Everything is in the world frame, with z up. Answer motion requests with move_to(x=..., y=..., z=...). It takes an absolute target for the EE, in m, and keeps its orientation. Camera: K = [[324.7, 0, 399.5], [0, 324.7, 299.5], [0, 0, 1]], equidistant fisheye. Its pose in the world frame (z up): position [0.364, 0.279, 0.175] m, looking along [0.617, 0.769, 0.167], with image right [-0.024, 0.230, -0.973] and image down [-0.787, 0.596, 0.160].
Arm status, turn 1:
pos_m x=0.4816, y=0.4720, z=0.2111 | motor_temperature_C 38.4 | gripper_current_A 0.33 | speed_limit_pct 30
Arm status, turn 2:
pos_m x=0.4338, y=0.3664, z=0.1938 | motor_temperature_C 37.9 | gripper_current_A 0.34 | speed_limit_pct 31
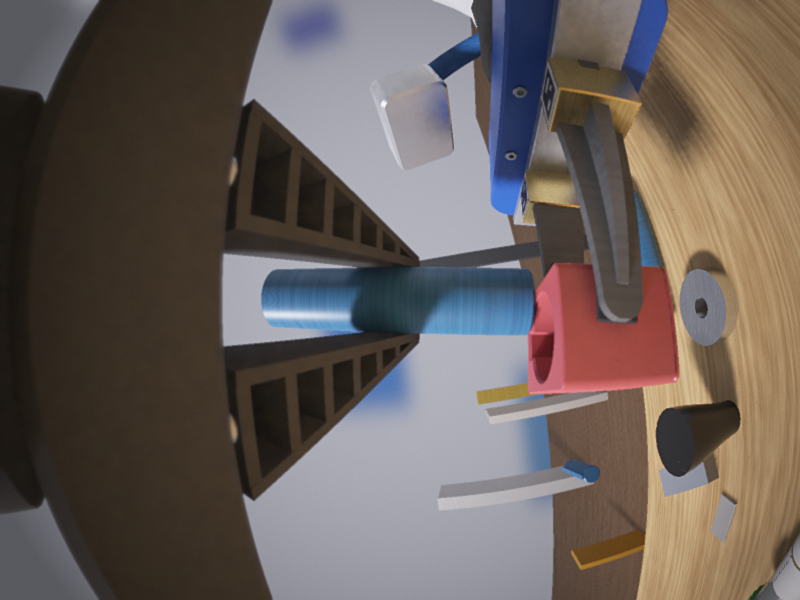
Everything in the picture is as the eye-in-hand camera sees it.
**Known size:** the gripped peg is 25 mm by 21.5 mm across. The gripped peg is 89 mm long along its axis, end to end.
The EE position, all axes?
x=0.4338, y=0.3664, z=0.1938
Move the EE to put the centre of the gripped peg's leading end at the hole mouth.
move_to(x=0.4162, y=0.3588, z=0.1954)
